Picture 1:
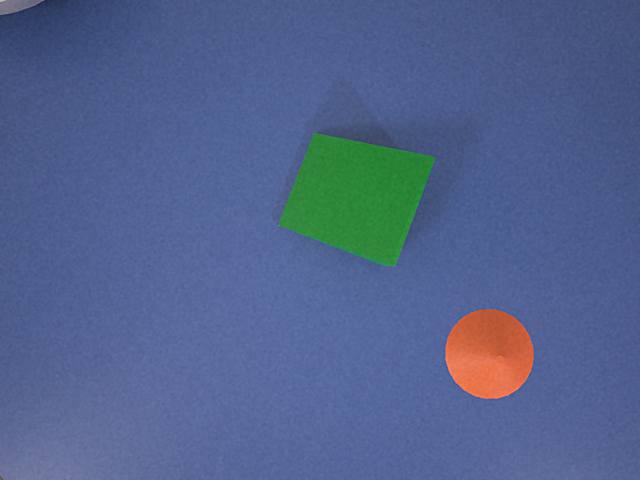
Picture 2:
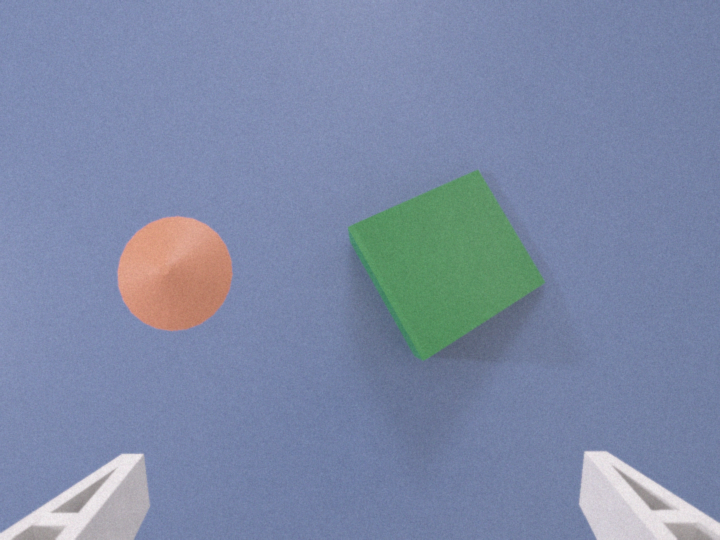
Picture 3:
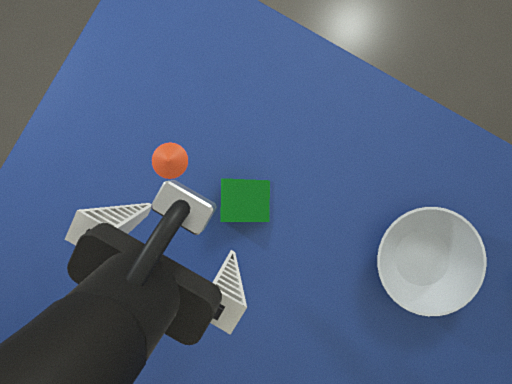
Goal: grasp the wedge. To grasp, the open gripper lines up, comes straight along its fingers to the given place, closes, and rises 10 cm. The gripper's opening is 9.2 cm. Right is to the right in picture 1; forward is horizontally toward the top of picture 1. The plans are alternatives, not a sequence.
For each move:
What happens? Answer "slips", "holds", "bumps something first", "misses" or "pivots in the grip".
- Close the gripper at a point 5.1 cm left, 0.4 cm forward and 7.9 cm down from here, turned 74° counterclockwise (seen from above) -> slips
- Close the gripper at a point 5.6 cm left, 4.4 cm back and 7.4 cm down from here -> slips
